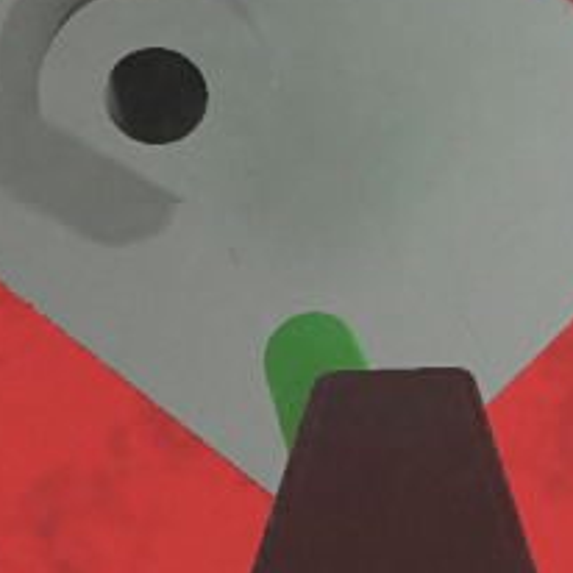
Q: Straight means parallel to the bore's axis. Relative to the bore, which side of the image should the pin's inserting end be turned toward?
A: Right

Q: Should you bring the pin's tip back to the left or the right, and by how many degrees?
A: The right, 6°

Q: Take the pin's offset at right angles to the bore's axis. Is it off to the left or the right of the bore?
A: right

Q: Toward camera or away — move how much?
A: 19.1 mm toward the camera.

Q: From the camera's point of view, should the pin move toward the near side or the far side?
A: Toward the near side.

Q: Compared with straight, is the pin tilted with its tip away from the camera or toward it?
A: It's tilted with its tip away from the camera.

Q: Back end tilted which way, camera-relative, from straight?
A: Toward the camera.
